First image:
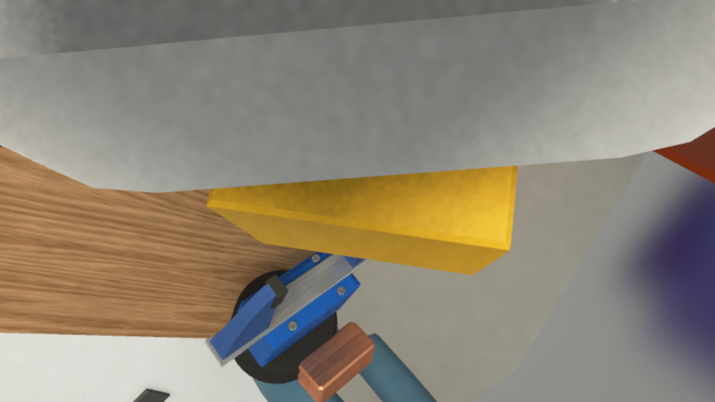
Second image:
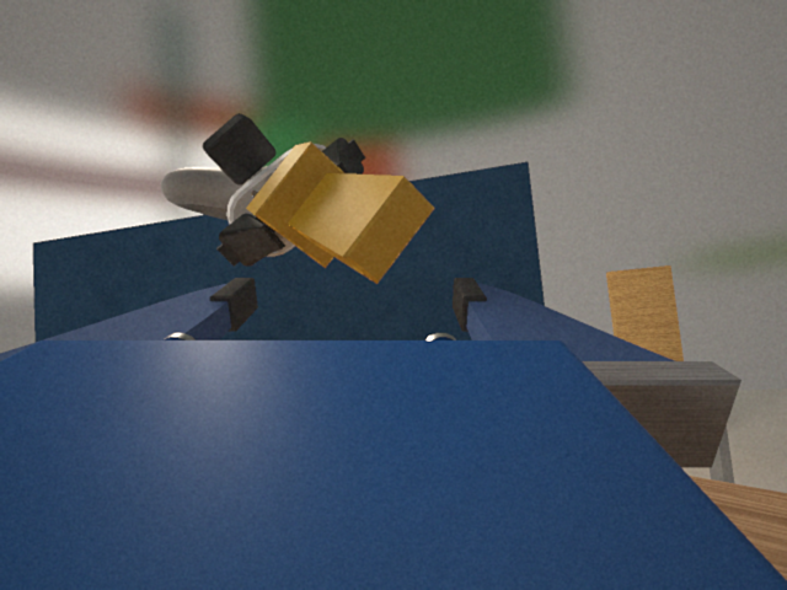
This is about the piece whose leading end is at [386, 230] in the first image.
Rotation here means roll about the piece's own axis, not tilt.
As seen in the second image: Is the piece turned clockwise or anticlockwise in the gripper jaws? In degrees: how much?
anticlockwise, 12°
